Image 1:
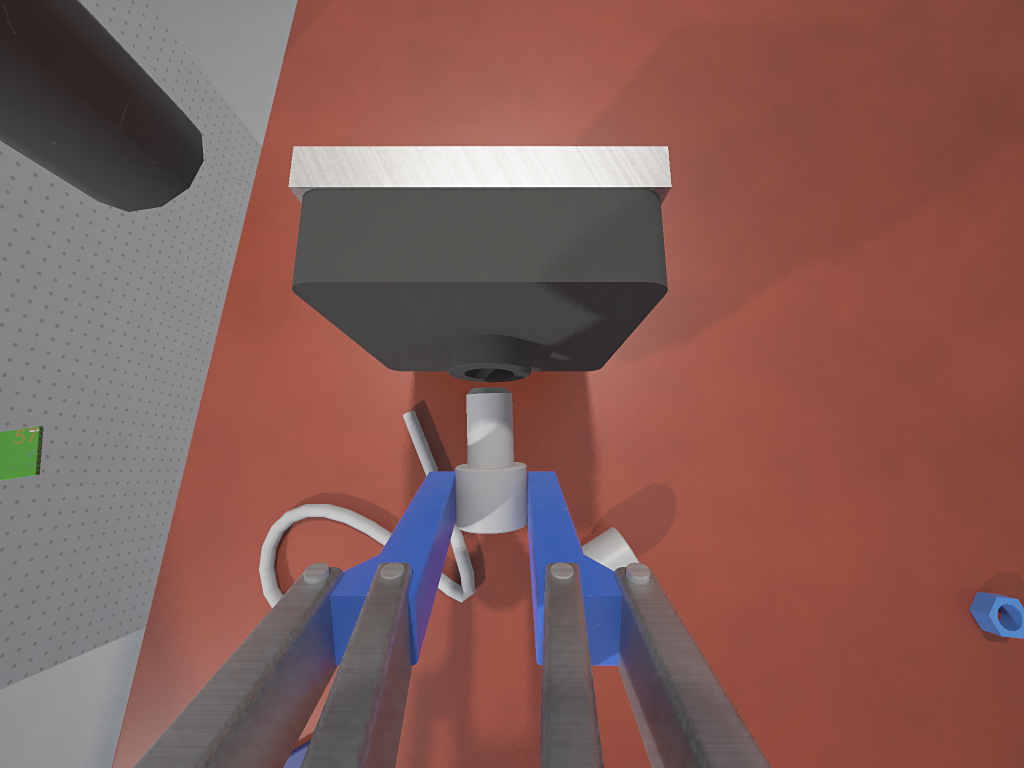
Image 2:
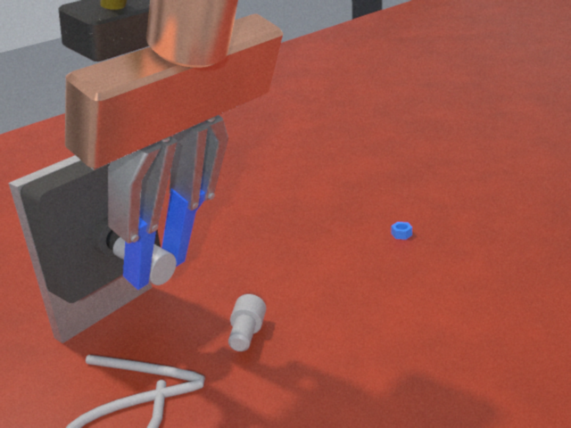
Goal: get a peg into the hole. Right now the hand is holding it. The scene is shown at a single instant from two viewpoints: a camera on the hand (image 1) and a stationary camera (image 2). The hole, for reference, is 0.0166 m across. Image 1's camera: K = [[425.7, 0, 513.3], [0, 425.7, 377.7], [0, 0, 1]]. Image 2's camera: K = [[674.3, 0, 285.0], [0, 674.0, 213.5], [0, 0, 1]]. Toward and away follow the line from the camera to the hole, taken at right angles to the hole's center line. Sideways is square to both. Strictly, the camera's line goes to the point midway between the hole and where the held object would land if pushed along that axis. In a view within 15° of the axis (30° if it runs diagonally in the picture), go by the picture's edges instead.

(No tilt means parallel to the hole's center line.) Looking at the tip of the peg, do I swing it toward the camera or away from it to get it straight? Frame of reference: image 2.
Away
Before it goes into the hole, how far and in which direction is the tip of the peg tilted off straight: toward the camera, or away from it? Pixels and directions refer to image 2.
6° toward the camera
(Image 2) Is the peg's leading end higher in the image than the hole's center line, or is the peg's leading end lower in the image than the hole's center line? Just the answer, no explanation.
Lower
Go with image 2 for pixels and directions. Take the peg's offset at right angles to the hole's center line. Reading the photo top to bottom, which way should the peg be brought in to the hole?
Toward the top
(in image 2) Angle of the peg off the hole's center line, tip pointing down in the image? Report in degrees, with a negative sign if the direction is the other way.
-4
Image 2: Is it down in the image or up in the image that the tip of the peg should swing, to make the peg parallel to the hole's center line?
Down
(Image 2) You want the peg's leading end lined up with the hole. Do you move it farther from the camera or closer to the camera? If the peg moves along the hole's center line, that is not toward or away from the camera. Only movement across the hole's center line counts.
Closer
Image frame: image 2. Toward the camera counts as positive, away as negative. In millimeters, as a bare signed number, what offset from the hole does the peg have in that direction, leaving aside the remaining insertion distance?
-2.4
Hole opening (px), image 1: [489, 374]
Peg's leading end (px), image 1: [489, 388]
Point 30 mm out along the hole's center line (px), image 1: [488, 467]
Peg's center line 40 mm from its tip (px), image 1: [492, 510]
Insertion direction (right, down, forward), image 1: [0.00, -0.98, 0.21]
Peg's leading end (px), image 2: [119, 244]
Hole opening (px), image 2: [115, 238]
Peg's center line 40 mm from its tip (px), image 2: [159, 267]
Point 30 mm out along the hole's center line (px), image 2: [143, 250]
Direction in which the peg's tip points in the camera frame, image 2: [-0.79, -0.35, 0.50]
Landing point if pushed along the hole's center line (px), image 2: [116, 243]
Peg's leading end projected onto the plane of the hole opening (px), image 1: [489, 376]
